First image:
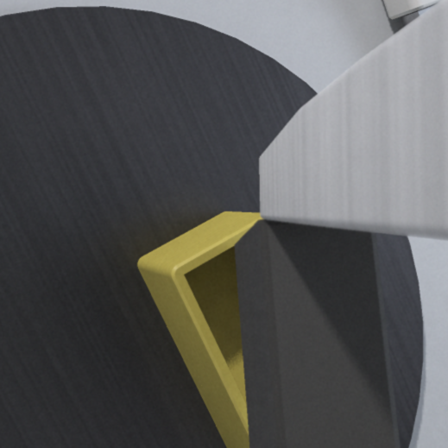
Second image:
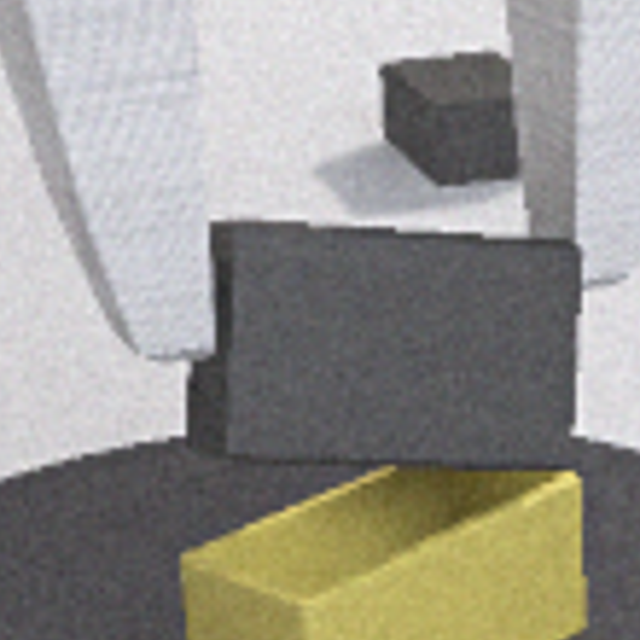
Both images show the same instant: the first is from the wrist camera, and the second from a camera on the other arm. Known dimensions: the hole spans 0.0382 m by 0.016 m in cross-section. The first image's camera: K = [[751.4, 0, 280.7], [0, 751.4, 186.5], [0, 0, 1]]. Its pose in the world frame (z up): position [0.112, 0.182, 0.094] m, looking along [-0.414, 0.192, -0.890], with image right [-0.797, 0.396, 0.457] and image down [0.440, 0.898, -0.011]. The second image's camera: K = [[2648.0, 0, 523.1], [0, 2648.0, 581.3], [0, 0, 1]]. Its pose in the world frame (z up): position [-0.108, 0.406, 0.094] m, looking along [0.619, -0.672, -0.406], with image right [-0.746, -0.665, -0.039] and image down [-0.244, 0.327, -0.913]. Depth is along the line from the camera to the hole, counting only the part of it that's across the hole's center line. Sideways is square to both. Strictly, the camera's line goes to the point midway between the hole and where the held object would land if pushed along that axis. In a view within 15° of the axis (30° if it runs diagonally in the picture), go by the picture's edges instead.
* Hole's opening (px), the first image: (278, 356)
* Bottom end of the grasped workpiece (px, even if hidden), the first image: (292, 364)
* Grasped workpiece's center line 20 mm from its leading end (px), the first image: (325, 367)
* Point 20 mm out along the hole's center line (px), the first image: (345, 384)
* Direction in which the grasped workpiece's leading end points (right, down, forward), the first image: [-0.19, 0.21, 0.96]
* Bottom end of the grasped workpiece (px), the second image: (378, 464)
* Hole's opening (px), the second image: (385, 514)
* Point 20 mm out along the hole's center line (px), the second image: (373, 331)
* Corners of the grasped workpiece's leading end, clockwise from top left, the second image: (195, 455), (511, 464), (560, 472), (232, 463)
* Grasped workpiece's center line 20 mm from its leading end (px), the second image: (387, 269)
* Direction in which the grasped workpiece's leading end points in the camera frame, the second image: [-0.05, 0.99, 0.09]
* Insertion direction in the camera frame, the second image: [0.04, 0.91, 0.41]
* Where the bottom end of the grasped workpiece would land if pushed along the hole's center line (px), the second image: (381, 513)
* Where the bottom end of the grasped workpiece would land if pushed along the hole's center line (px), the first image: (275, 357)

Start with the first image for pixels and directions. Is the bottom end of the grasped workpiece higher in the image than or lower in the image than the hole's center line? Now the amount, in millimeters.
Lower, 0.4 mm

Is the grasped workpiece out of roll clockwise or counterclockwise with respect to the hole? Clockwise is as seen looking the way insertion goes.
Clockwise

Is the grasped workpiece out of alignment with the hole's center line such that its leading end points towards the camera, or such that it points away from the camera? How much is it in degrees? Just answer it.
Away, 19°

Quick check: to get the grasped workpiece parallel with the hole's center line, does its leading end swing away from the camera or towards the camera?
Towards
